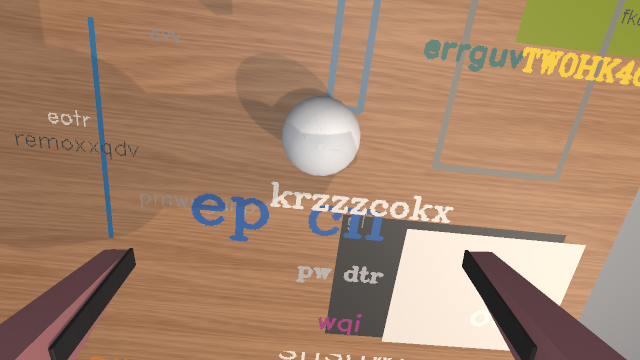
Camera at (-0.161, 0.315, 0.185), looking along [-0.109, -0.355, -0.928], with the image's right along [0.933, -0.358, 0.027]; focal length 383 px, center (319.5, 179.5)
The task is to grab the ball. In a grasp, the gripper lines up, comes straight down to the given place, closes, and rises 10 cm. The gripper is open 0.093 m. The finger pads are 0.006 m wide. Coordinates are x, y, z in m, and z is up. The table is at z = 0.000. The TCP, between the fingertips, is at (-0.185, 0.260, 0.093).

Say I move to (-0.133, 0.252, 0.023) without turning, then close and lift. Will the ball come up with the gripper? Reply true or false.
false

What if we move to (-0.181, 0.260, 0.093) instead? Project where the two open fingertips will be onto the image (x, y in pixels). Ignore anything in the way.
(148, 251) and (477, 253)

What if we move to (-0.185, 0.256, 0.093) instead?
(141, 265) and (465, 267)
